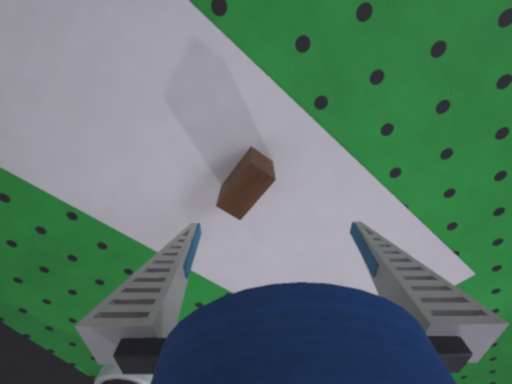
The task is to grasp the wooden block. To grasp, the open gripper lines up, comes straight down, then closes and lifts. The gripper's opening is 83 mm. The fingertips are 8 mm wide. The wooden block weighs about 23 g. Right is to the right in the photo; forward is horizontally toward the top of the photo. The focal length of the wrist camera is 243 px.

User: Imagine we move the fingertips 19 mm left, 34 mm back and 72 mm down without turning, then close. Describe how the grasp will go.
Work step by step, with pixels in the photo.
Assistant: Open fingertips: (200, 207) and (294, 206)
Their height above the table: 15 mm
Way in: clear.
The fingers overlap it by 20 mm from their tips.
They only catch its edge, so the first finger pushes it aside.
Answer: A finger catches its edge, and pushes it aside.
